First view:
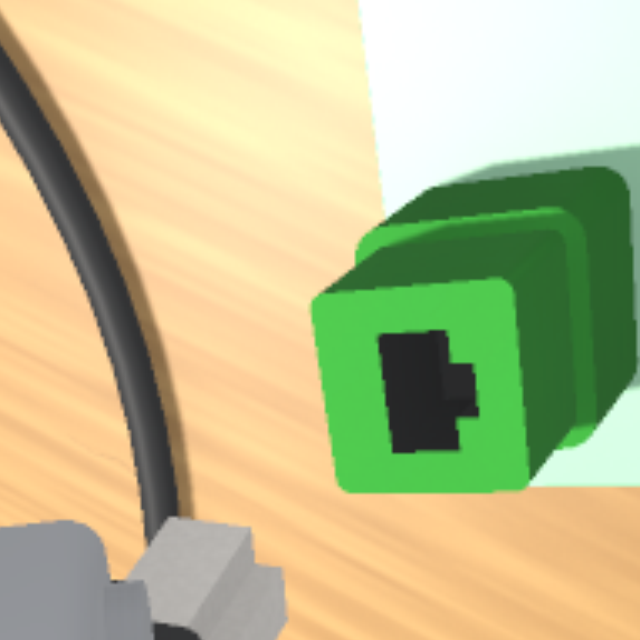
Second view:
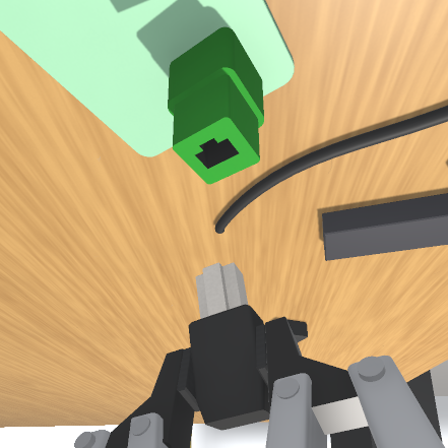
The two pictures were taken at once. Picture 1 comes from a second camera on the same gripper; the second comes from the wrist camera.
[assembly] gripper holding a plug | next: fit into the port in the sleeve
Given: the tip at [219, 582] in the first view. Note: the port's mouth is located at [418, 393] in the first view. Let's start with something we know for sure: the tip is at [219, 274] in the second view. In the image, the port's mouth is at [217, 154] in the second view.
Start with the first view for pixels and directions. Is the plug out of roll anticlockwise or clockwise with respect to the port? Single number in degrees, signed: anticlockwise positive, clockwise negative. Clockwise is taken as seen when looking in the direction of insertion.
-9
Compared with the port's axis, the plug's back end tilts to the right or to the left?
Right
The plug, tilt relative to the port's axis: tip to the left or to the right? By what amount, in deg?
Left, 5 degrees
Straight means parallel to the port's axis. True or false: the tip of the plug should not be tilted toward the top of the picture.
True
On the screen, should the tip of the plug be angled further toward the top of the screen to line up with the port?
No
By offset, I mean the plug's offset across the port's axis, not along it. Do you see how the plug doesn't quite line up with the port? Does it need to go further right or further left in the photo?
It needs to go further right.
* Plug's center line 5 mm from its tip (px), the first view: [194, 621]
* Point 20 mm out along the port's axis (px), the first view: [336, 474]
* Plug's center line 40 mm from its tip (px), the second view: [240, 414]
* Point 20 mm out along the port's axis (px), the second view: [217, 209]
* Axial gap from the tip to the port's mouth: 41.2 mm
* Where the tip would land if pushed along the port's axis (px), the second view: [218, 155]
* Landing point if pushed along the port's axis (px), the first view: [411, 394]
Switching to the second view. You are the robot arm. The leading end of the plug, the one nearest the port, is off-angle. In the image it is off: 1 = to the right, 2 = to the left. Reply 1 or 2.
2
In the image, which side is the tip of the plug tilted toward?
Left
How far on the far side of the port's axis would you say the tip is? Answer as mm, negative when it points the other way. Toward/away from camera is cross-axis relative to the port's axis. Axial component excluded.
0.6
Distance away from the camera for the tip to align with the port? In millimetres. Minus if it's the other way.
-0.6
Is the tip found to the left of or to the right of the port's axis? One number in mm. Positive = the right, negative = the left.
0.5
